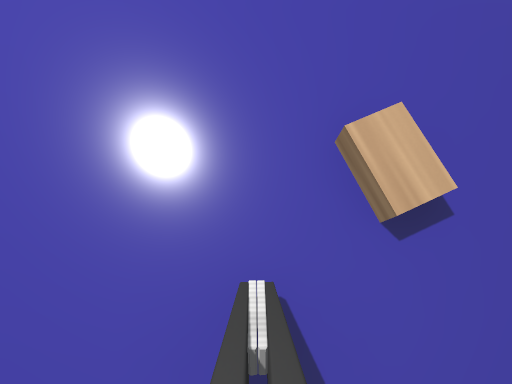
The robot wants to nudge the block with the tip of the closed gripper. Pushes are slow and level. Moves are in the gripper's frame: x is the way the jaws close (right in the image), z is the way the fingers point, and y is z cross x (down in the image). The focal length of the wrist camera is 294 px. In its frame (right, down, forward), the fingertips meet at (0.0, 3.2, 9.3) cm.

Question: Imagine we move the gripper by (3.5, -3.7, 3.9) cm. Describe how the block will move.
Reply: It slides, and turns clockwise by about 15° (seen from above).
